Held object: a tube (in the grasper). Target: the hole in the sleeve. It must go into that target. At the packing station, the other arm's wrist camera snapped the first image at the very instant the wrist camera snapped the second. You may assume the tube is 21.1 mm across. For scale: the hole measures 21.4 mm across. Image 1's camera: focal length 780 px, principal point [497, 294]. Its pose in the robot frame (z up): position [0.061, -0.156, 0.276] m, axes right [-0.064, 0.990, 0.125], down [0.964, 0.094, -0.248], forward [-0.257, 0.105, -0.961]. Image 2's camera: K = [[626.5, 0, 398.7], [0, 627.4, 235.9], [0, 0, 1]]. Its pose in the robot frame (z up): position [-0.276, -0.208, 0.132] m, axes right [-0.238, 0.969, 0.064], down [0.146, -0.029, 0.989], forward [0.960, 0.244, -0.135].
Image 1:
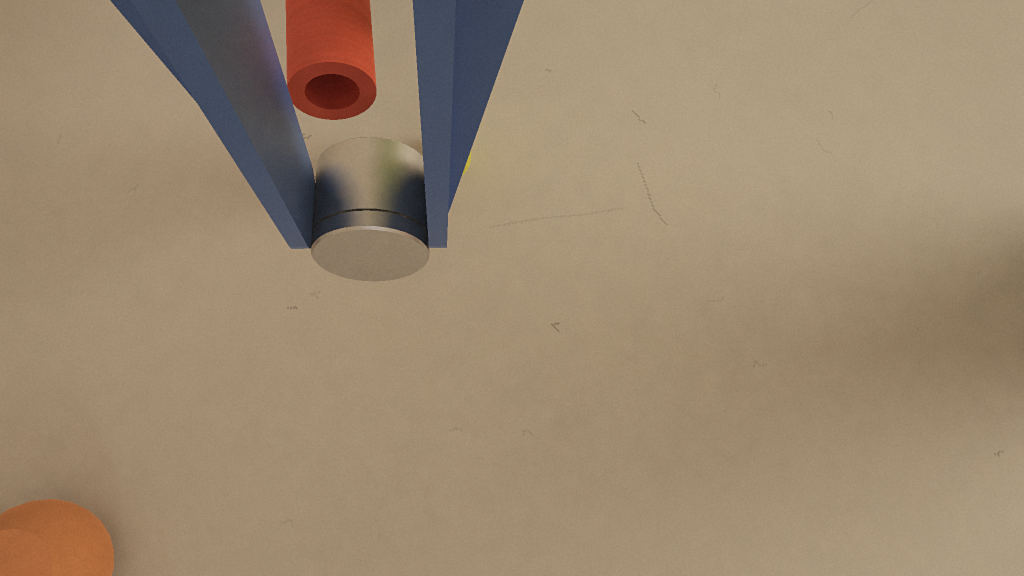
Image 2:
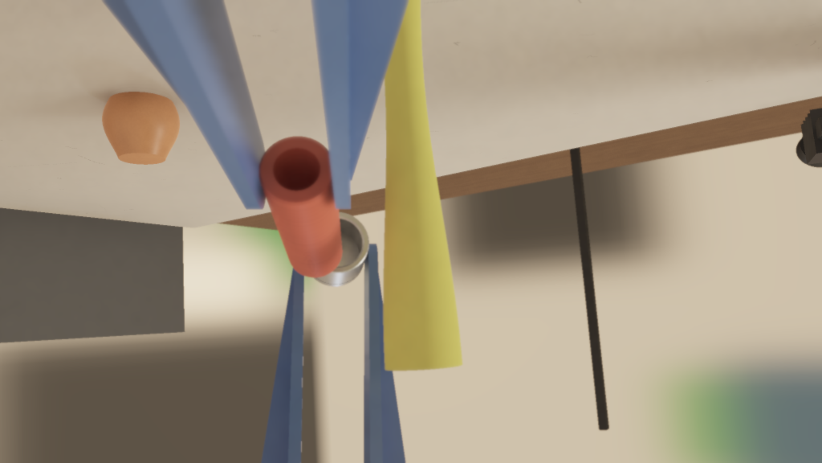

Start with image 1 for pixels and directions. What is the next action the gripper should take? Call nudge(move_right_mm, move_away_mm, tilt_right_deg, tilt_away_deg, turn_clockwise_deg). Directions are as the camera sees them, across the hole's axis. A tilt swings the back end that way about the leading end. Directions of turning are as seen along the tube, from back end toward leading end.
nudge(10.6, 8.0, 5, -1, 0)

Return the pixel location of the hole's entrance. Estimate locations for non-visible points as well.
[373, 169]

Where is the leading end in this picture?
[332, 92]

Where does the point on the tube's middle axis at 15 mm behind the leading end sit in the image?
[330, 44]

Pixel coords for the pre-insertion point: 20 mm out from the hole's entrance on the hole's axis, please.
[375, 102]

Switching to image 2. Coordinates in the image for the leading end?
[315, 251]

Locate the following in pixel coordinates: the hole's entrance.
[337, 241]

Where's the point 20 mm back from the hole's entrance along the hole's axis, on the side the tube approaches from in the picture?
[339, 225]

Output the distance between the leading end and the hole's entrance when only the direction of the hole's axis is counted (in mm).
15.7

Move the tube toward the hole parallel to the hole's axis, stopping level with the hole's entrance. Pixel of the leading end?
[314, 262]

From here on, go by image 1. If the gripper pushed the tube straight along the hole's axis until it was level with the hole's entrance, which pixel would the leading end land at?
[329, 146]

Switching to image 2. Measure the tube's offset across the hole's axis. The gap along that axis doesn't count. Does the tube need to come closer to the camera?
No.

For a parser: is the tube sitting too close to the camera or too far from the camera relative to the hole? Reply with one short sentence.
It is too close to the camera.
